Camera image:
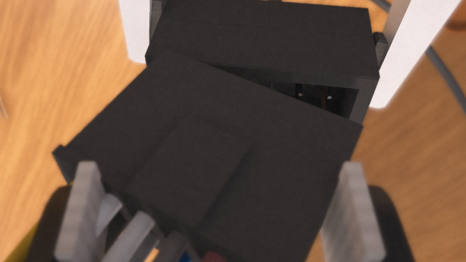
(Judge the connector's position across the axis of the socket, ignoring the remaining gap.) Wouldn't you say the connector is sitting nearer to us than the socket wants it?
Yes

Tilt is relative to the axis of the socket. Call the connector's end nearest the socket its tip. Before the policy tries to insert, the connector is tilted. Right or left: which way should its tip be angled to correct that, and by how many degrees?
Left, 22 degrees

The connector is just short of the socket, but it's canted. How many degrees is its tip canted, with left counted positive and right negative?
-22°
